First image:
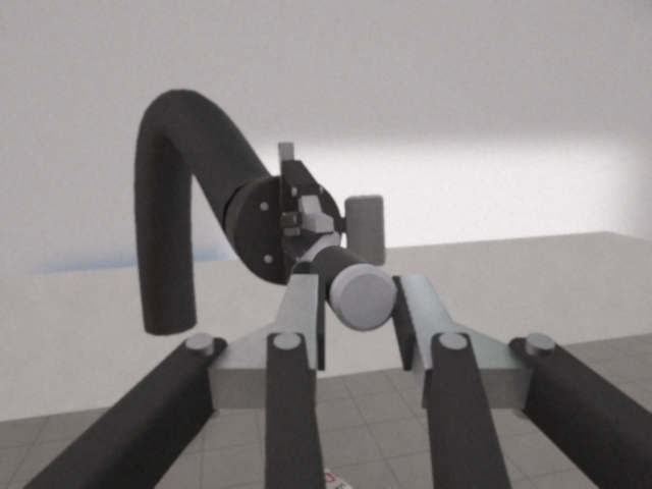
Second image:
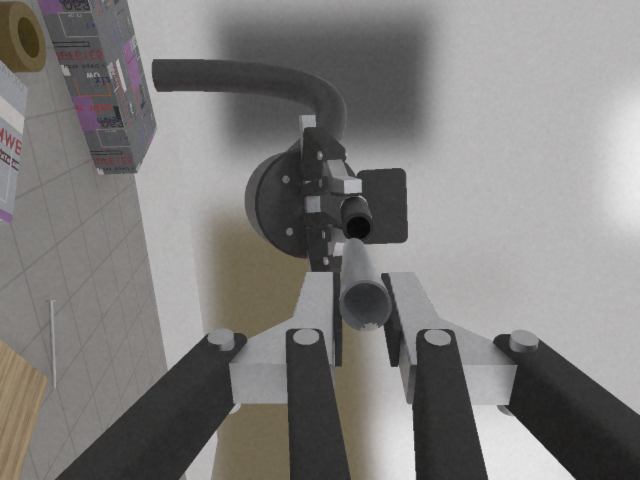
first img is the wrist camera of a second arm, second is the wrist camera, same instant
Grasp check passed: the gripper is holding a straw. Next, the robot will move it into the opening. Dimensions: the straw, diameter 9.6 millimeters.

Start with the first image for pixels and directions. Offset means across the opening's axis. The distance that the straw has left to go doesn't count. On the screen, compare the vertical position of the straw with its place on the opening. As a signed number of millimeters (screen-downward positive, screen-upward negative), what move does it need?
-3 mm

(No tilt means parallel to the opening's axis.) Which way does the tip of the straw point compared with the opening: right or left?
Left

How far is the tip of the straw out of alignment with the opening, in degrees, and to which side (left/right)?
14 degrees, left

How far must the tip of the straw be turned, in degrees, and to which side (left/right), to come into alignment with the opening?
14 degrees, right

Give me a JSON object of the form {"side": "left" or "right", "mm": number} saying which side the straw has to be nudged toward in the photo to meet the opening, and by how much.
{"side": "right", "mm": 7}

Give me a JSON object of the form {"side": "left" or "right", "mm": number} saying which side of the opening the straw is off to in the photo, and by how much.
{"side": "left", "mm": 7}

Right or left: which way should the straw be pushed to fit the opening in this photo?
It should be pushed to the right.
